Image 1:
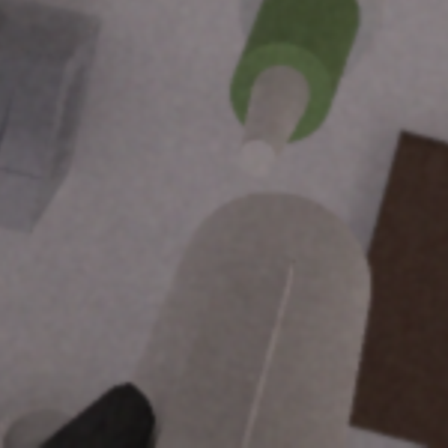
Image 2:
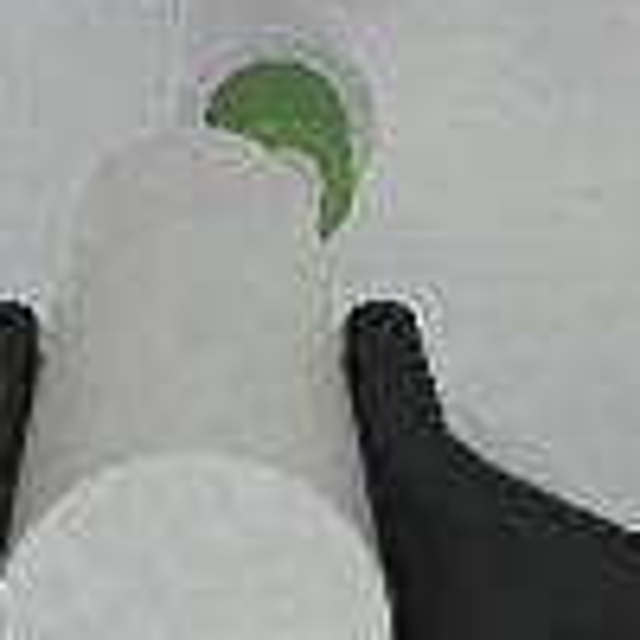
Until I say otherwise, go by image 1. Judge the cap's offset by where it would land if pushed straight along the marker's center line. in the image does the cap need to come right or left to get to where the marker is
left
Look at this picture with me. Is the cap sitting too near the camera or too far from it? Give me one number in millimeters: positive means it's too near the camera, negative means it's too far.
-4 mm
